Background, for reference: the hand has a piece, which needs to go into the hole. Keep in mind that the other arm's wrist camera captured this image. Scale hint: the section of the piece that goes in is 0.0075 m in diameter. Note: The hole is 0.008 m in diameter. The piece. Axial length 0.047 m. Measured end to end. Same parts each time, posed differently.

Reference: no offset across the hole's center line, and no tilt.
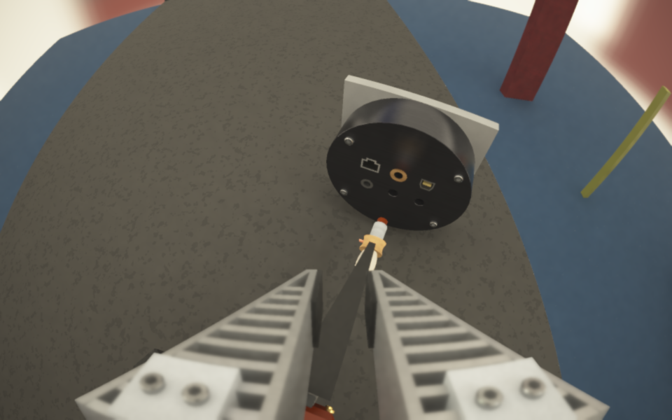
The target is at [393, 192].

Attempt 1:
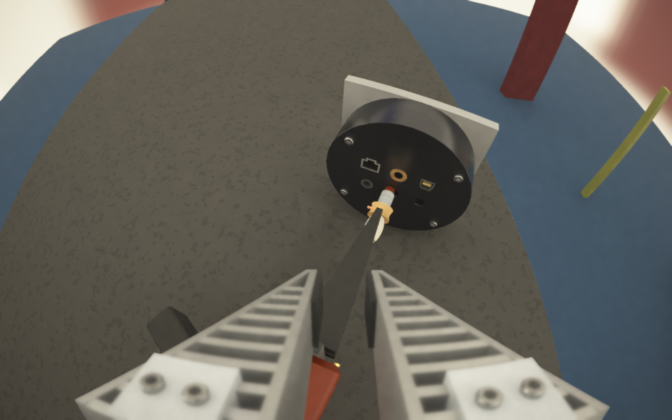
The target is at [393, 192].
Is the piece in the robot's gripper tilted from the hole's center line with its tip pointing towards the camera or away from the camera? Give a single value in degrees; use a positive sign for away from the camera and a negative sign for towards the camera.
-2
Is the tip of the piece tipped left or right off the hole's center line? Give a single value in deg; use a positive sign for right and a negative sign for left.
2
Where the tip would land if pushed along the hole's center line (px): [390, 188]

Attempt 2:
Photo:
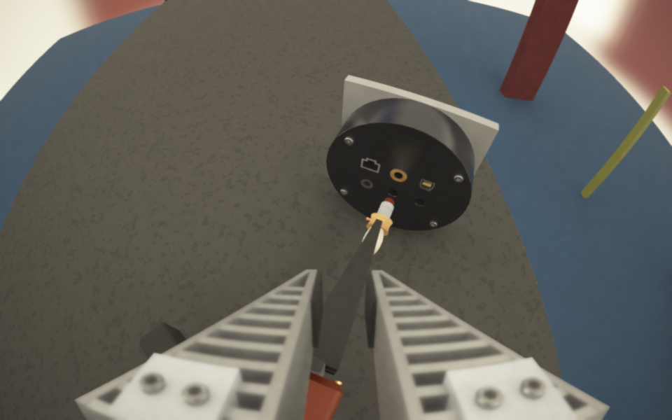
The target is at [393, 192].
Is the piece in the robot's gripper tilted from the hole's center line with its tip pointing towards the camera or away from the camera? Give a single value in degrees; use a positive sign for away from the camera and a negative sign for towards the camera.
0
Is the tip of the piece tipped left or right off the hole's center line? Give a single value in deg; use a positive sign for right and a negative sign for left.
2
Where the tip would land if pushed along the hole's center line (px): [393, 190]

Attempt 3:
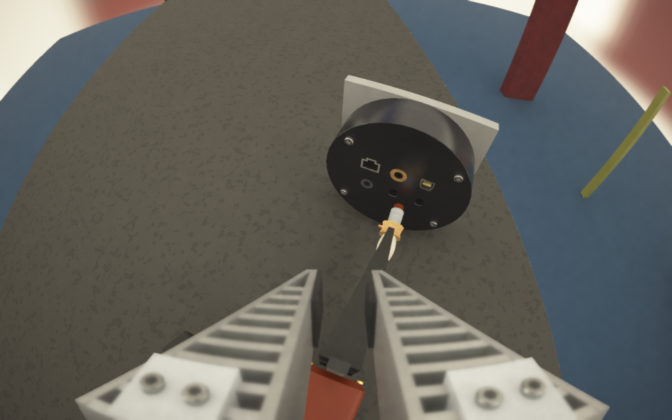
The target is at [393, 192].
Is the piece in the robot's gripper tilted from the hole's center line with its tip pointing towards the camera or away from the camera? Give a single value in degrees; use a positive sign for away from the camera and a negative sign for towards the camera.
-4
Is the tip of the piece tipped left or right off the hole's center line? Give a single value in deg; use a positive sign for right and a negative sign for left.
-2
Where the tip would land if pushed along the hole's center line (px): [401, 199]

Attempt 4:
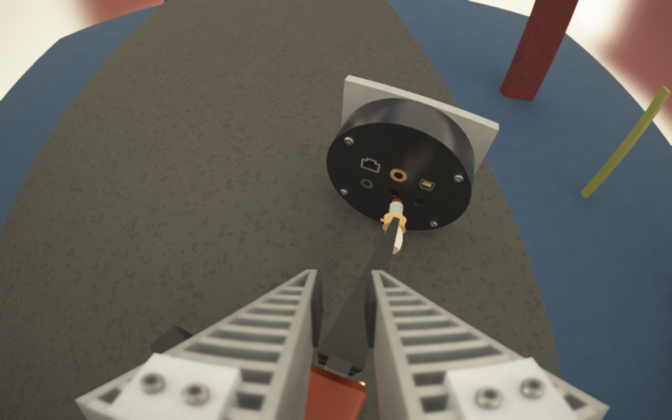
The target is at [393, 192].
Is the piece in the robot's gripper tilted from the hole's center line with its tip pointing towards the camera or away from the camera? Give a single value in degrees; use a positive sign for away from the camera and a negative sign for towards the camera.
10
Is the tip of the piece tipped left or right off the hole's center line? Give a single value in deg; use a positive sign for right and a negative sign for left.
-9
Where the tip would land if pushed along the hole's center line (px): [399, 193]

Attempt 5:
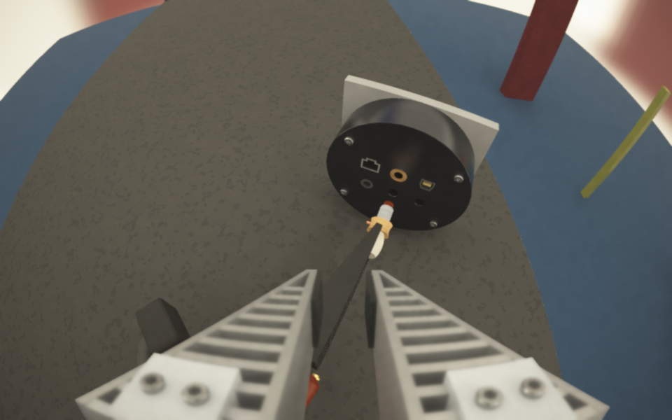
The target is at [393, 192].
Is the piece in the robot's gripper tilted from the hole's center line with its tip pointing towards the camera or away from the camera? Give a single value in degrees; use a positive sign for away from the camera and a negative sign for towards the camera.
0
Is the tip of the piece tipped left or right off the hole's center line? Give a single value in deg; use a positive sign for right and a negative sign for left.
0
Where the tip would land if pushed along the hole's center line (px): [393, 192]

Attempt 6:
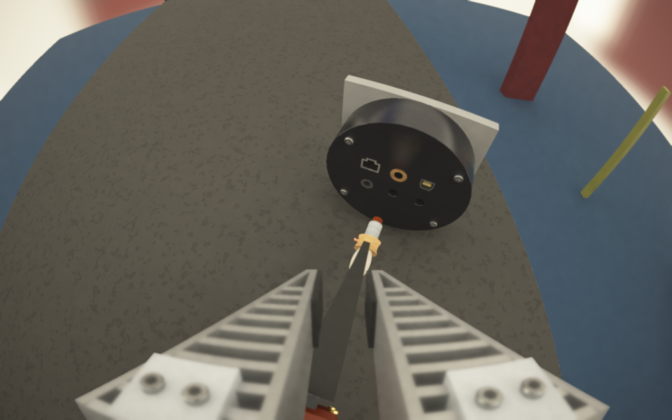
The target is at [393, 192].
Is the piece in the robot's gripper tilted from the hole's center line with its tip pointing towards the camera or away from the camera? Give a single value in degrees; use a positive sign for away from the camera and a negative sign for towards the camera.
-1
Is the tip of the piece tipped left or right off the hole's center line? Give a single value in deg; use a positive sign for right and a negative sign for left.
0
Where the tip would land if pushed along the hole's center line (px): [388, 191]

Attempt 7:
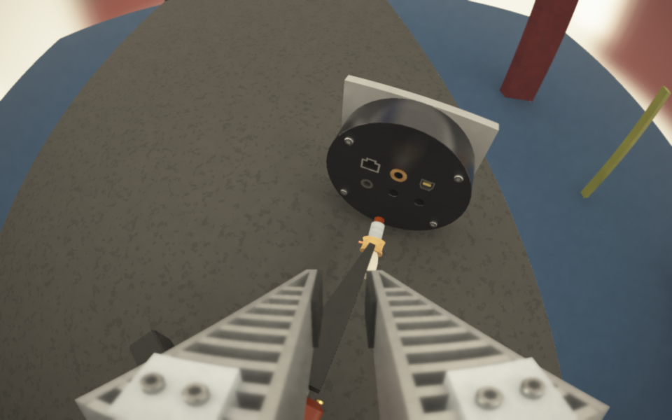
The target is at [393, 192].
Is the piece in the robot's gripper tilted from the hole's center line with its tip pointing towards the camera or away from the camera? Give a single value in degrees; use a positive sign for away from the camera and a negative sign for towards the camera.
-4
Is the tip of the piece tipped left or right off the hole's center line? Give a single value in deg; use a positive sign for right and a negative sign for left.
-6
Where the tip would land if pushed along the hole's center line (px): [389, 194]
